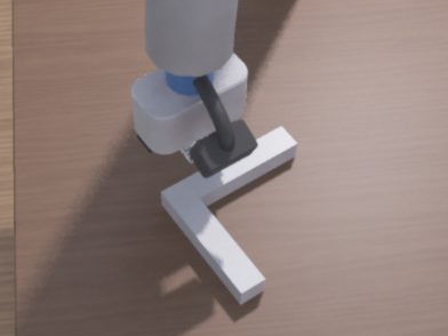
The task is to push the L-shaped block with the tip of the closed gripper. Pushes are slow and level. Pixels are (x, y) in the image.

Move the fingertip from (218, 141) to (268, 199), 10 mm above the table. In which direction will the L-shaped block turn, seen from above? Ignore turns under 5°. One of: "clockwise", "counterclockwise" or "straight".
clockwise
